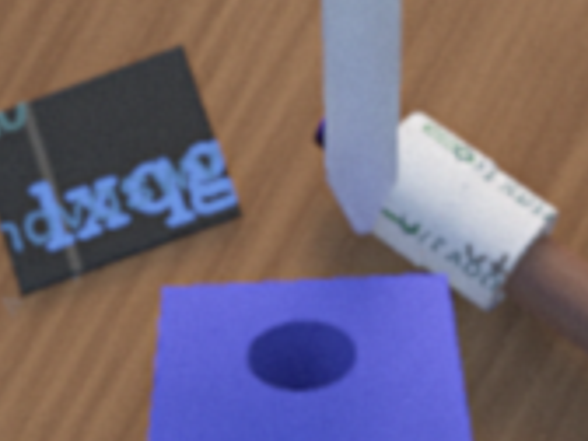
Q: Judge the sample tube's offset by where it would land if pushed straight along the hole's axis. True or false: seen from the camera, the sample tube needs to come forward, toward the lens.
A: True

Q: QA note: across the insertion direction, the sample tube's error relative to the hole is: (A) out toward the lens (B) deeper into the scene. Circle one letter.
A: B

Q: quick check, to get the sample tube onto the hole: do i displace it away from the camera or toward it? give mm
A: toward the camera, 22 mm

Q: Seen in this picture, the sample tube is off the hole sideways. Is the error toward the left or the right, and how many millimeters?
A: Toward the right, 7 mm

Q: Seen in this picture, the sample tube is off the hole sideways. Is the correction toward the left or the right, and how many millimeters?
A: Toward the left, 7 mm
